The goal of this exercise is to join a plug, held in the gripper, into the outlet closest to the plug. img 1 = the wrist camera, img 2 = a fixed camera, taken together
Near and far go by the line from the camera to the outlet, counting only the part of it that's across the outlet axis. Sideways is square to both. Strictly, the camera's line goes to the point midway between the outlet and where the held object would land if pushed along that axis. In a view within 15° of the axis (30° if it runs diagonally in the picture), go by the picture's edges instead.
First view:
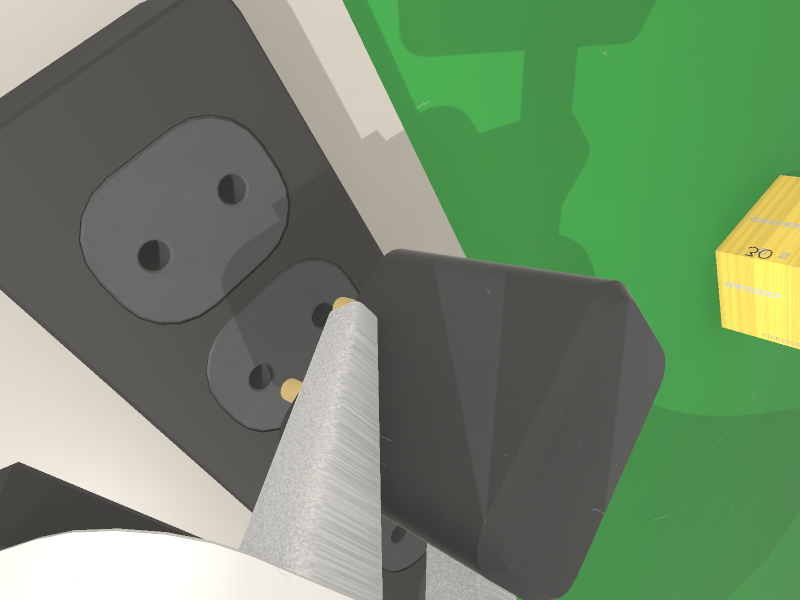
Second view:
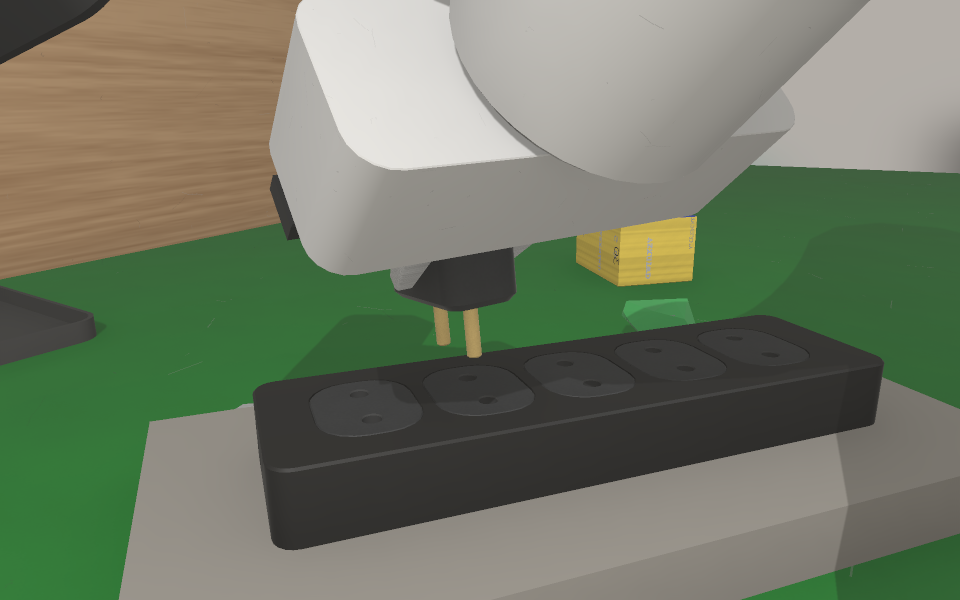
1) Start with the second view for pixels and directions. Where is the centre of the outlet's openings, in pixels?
[477, 388]
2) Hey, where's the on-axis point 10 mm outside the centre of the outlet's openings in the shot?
[477, 358]
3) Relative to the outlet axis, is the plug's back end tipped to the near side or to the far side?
Far side
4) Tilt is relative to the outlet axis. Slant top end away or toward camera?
toward
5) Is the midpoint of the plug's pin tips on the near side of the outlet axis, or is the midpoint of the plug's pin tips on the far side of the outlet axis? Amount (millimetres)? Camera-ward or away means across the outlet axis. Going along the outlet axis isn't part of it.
1.8 mm to the near side
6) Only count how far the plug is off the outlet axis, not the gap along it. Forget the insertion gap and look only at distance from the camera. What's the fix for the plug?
Move it away from the camera.
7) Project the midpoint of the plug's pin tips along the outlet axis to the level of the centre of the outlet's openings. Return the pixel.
[459, 390]
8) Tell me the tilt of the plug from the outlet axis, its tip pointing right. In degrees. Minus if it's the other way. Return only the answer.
+5
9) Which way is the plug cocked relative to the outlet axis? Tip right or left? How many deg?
5° right
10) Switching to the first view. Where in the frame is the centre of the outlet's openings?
[293, 345]
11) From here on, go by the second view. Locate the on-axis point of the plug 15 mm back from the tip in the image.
[454, 302]
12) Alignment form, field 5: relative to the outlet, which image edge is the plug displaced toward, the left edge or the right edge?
Left edge
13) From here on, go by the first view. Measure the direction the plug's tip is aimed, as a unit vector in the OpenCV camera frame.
[-0.68, -0.16, 0.72]
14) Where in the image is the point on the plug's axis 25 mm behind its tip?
[400, 378]
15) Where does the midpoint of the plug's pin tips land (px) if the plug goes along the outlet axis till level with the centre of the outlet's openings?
[280, 327]
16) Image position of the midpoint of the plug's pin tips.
[314, 347]
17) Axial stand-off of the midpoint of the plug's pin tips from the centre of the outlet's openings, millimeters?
13.4 mm
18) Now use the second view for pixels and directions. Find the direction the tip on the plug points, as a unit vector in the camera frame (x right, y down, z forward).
[0.09, 0.97, 0.21]
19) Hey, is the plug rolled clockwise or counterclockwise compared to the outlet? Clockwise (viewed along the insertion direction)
Counterclockwise
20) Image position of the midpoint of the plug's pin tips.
[458, 350]
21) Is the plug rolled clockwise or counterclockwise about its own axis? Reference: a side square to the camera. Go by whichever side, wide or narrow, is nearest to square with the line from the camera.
Counterclockwise
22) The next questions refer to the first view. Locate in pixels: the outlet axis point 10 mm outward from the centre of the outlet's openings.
[319, 360]
